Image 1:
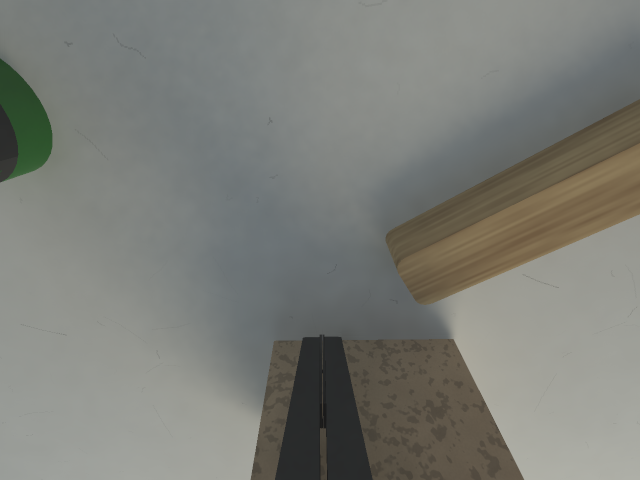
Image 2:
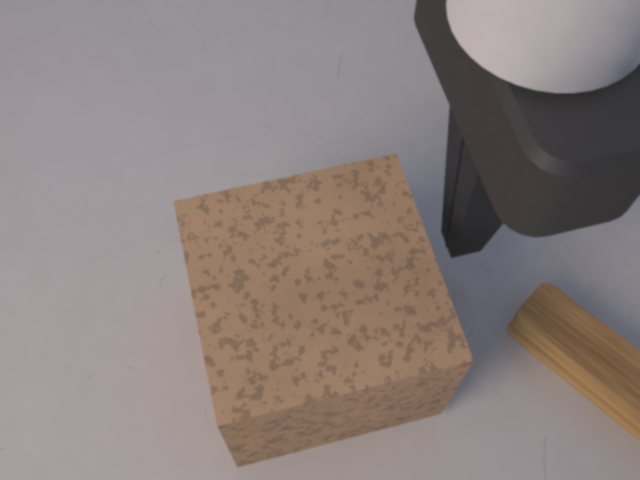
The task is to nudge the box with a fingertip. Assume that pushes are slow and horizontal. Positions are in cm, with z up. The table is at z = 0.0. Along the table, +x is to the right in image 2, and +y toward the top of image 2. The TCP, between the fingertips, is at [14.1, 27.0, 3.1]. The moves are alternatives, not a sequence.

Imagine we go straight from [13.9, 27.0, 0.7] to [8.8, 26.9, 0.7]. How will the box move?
It slides, and turns counterclockwise by about 15° (seen from above).

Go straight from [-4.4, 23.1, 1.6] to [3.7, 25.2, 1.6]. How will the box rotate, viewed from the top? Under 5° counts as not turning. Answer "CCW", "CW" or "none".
CW

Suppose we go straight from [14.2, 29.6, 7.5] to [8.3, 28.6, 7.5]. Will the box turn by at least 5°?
Yes

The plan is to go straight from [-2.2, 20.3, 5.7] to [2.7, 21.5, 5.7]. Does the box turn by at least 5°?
No

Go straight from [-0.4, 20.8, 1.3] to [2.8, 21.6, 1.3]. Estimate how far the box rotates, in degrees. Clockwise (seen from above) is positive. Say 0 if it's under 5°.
0

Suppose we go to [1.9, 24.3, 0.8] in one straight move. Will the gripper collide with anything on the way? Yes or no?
Yes

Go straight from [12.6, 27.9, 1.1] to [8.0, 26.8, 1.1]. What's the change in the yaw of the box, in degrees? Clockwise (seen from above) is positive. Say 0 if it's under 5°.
-16

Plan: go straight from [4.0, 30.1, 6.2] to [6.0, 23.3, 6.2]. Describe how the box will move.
It slides along with almost no turn.

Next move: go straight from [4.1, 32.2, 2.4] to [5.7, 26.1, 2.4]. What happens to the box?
It slides along with almost no turn.

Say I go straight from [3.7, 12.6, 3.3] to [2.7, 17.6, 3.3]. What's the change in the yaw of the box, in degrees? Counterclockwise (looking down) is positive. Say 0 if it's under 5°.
-12
